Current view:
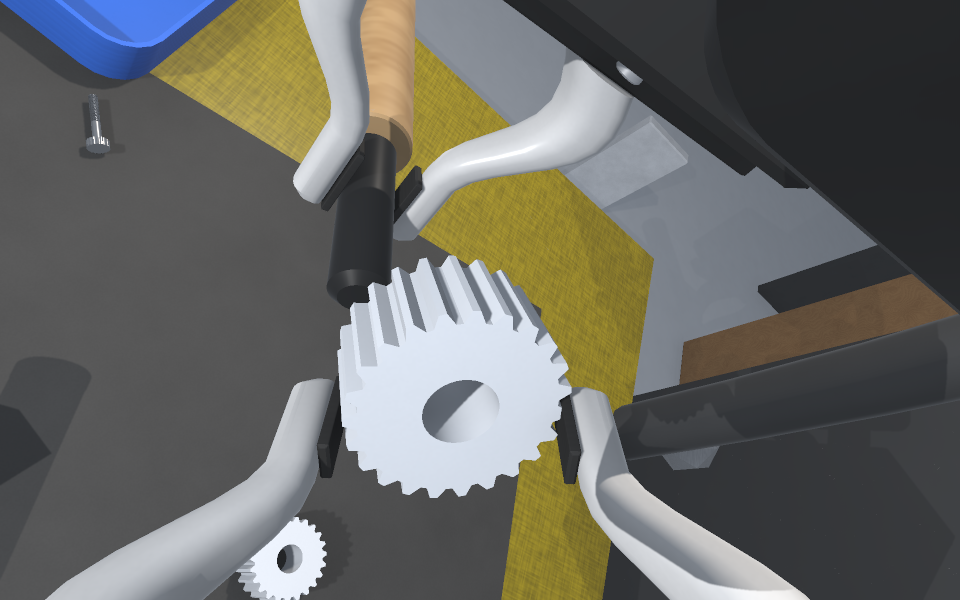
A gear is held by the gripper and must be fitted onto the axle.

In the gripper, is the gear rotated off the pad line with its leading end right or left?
left

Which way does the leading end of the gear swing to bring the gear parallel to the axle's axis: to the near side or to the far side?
near side

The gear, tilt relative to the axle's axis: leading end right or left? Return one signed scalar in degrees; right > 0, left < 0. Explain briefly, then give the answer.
Leading end at (440, 346)
10 mm back along its center line: (451, 380)
If it were straight, that would be at (441, 397)
The difference has a component of 8.1 px right
At about 6.12 px/mm, that's 8.1 / 6.12 = 1.3 mm
Its tail end leans asin(1.3 / 10) = 7° that way, so its leading end points left
Answer: -7

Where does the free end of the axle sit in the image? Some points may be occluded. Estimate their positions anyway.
(358, 298)

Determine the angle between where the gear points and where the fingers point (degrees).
13 deg

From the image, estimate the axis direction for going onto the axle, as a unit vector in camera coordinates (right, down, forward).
[-0.06, -0.79, 0.62]

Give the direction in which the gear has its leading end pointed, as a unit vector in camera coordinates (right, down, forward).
[-0.23, -0.47, 0.85]

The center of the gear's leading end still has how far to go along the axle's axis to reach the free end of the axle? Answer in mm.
10.7 mm

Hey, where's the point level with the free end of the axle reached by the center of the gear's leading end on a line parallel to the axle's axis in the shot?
(439, 298)
